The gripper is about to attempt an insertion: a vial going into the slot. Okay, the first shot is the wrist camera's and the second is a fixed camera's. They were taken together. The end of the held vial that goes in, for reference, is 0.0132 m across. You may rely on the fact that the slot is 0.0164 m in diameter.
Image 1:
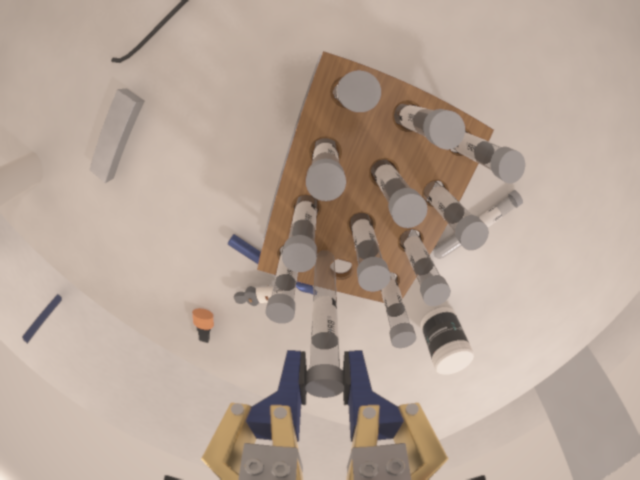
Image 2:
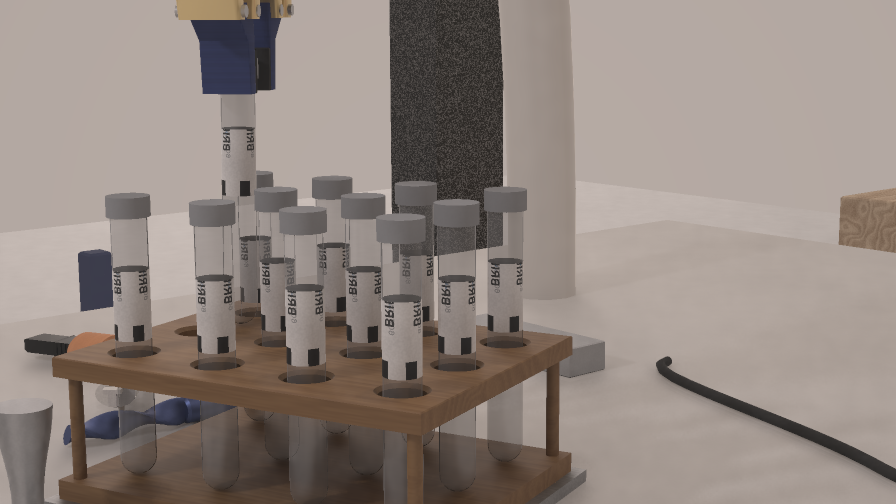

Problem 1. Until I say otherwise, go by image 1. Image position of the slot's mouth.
(341, 269)

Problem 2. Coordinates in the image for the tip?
(324, 254)

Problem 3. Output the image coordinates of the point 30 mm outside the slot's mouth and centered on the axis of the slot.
(343, 297)

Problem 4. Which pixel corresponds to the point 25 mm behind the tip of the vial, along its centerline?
(324, 276)

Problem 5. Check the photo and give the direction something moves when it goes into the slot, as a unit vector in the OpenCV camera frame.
[0.00, -0.50, 0.87]

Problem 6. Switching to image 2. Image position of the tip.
(241, 323)

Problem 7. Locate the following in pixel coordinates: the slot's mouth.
(199, 330)

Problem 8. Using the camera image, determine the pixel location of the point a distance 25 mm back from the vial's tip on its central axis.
(240, 260)

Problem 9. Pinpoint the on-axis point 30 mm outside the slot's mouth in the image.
(196, 254)

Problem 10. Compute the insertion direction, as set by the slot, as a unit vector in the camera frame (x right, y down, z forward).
[0.00, 0.98, 0.17]

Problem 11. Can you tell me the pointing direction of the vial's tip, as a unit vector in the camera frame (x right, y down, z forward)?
[-0.01, 0.98, 0.18]

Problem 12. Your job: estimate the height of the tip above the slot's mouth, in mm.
0.8

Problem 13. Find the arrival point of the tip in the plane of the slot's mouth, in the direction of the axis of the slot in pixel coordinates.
(241, 325)

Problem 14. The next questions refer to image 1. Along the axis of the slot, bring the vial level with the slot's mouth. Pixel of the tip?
(324, 254)

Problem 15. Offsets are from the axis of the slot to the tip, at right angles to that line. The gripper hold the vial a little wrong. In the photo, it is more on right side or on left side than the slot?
Left side

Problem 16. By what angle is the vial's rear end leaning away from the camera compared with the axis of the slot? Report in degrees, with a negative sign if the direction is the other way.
-1

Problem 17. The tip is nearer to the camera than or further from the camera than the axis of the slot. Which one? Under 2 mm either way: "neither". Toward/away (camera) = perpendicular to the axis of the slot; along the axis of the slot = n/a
Nearer

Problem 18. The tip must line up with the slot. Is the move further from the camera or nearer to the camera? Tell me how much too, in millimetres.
13.6 mm further

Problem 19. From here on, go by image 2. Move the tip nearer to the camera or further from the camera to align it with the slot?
Nearer

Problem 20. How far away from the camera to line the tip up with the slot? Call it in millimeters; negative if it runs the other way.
-6.8
